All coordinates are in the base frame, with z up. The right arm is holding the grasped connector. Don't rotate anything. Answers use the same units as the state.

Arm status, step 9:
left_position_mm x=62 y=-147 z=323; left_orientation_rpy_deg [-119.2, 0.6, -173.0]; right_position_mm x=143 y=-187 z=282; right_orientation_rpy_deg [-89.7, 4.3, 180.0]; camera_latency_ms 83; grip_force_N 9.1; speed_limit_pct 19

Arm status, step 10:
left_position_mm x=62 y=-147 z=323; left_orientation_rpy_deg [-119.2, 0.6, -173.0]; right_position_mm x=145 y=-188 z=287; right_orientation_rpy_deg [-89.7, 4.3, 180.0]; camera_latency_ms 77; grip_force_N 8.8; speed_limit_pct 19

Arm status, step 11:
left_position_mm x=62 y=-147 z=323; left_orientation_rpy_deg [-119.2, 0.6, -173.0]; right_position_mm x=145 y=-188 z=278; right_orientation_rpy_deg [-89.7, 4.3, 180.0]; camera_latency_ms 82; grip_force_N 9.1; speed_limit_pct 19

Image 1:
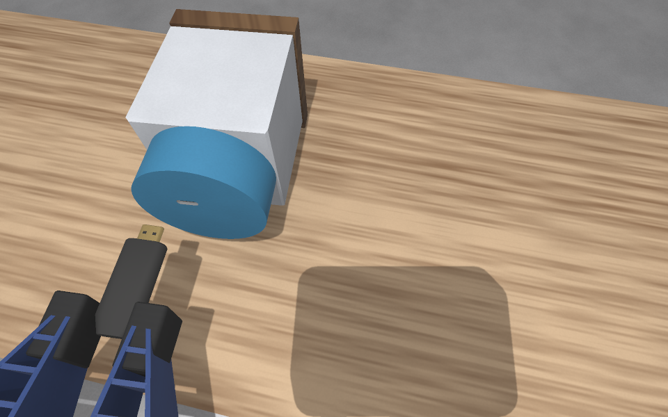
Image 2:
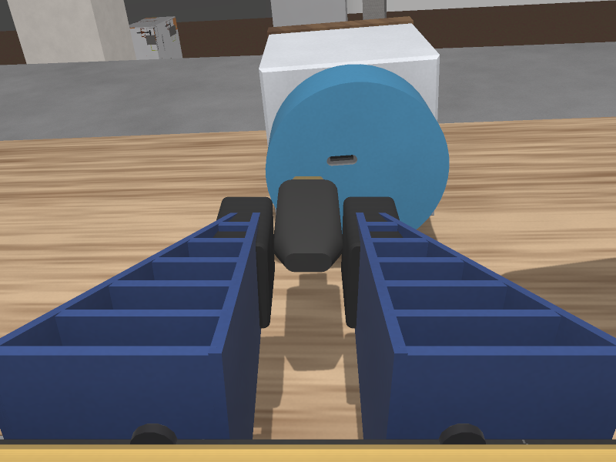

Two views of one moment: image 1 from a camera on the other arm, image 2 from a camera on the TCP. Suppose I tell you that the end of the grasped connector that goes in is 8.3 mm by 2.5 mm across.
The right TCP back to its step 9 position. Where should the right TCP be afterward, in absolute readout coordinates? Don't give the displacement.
x=143 y=-187 z=282
